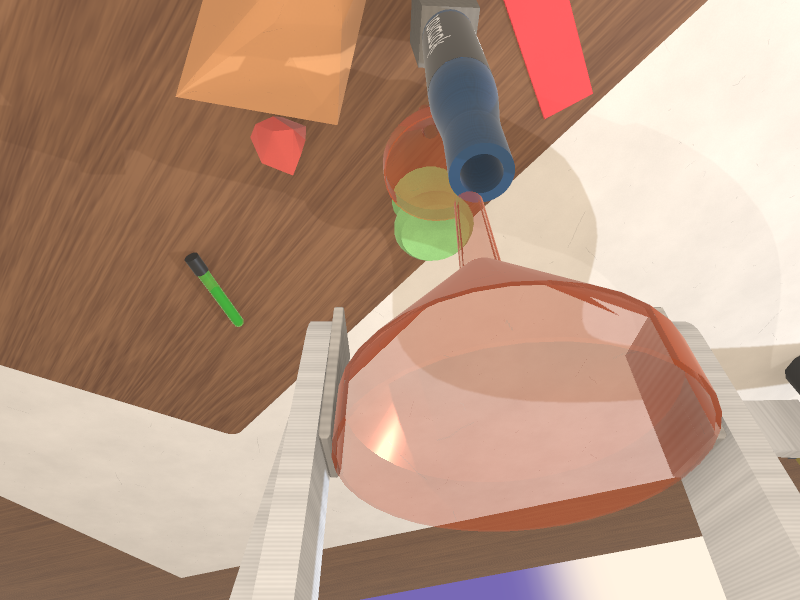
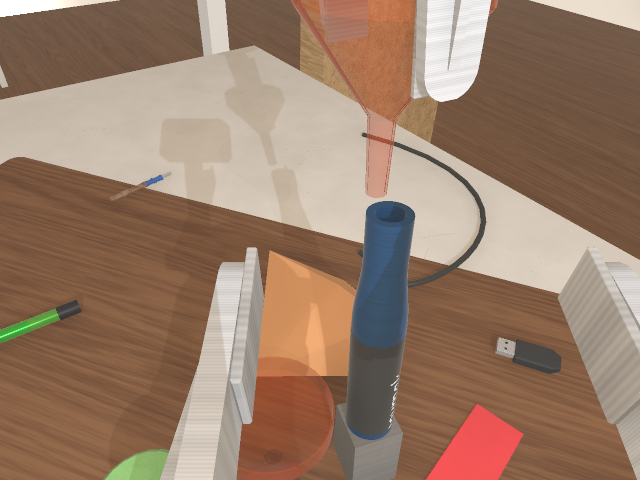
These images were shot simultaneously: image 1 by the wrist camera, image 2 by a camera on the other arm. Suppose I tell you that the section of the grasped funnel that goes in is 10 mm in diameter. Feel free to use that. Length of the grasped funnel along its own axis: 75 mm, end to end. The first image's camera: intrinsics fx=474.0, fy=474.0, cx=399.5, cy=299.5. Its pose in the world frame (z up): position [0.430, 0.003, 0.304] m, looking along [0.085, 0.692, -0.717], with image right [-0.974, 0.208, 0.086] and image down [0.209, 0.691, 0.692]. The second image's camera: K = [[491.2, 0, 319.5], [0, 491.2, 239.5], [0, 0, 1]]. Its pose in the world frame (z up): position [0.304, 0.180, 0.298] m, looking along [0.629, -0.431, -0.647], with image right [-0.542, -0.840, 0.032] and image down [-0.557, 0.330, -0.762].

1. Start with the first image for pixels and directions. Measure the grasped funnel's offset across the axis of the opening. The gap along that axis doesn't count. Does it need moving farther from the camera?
No.
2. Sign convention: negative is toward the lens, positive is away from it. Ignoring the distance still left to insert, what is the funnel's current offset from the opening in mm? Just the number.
3.3
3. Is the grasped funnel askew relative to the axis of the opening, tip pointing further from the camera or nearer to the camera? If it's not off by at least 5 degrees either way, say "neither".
neither
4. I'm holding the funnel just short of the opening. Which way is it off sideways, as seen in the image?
Left.
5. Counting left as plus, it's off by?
5.2 mm
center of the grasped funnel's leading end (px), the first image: (468, 204)
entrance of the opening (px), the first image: (481, 174)
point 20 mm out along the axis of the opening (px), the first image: (491, 214)
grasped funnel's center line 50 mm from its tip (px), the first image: (494, 341)
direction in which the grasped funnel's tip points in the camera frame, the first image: [0.00, -0.69, 0.72]
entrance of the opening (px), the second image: (390, 213)
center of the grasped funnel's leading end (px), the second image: (375, 192)
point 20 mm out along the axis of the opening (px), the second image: (395, 165)
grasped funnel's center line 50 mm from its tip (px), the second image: (387, 52)
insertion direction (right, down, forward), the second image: [0.00, 0.81, 0.58]
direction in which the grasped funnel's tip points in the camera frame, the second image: [0.00, 0.81, 0.58]
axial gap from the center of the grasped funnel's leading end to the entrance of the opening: 7.9 mm
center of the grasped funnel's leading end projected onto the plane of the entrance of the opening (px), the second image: (374, 210)
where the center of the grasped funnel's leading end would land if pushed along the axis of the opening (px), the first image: (465, 189)
